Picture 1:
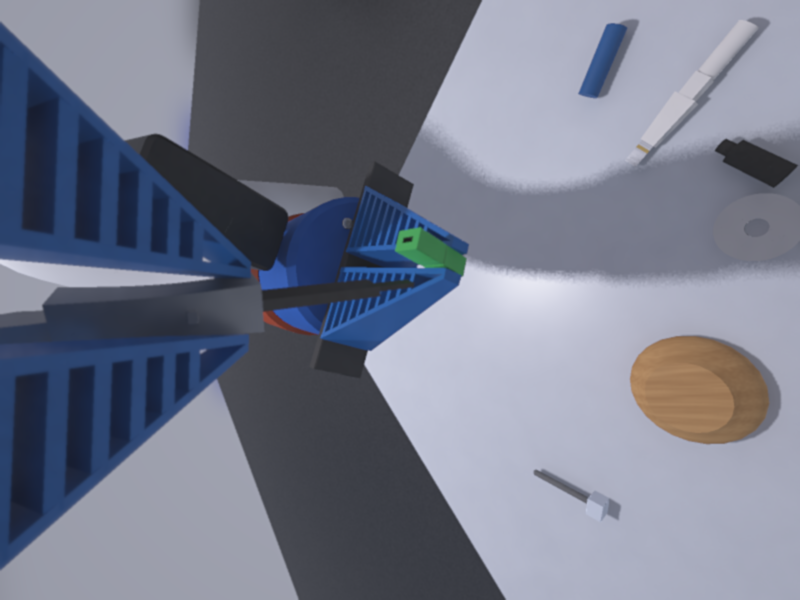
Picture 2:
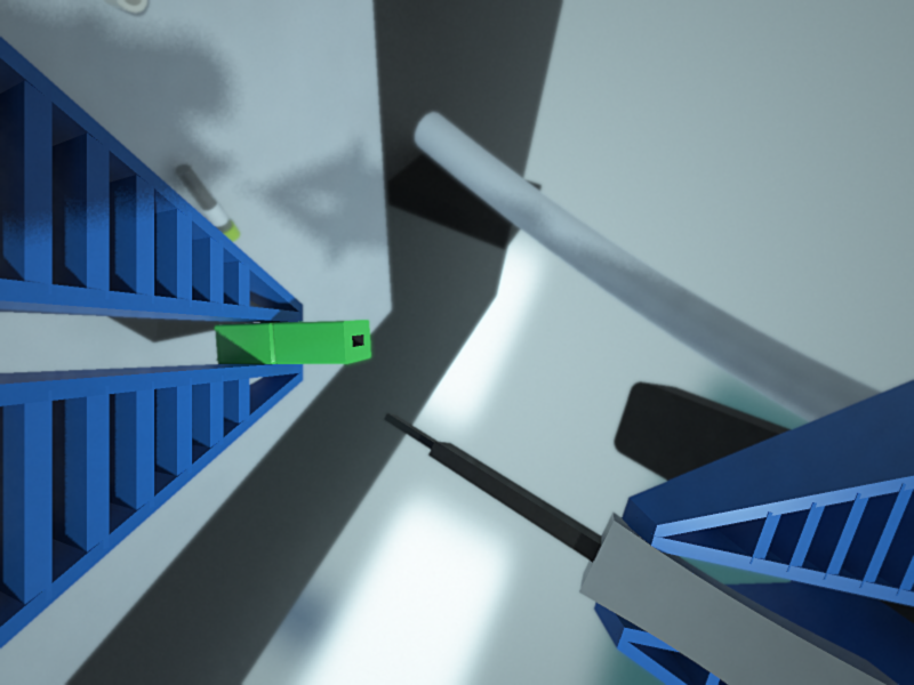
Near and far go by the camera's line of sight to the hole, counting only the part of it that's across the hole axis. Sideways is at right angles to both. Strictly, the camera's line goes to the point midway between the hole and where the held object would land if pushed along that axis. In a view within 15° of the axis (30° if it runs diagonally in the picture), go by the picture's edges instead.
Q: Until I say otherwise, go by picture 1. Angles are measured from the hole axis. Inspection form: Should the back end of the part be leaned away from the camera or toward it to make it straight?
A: The back end should be leaned 3° toward the camera.

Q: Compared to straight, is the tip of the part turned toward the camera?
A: Yes

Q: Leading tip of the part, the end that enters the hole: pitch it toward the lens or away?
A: Away

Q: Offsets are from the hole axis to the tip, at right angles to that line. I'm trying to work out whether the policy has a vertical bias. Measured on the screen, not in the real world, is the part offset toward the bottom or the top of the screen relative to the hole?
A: Bottom

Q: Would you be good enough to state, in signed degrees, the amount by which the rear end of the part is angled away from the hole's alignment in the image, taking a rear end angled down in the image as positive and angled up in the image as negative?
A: +27°

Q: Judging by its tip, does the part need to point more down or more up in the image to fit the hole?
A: down

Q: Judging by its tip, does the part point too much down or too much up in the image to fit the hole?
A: up

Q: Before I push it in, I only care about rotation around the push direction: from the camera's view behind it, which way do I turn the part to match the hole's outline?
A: Counterclockwise

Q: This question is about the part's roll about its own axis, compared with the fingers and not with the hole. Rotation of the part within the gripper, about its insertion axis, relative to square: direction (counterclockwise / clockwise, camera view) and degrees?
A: clockwise, 18°

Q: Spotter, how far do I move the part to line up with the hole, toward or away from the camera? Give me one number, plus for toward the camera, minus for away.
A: -12.1 mm

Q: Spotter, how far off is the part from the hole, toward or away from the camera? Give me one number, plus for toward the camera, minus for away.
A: +12.1 mm

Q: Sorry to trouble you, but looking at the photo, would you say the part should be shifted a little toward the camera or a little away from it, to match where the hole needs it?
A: away
